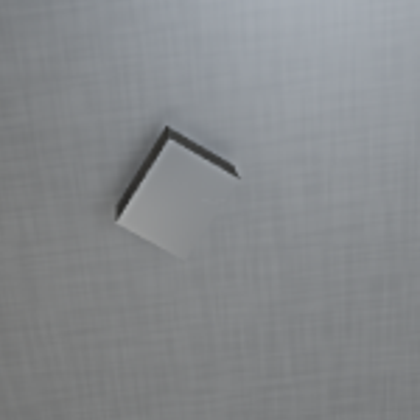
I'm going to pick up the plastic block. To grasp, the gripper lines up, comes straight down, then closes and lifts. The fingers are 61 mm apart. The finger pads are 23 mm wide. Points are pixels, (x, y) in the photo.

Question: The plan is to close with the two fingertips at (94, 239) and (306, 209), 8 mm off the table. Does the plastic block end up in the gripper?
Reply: Yes.
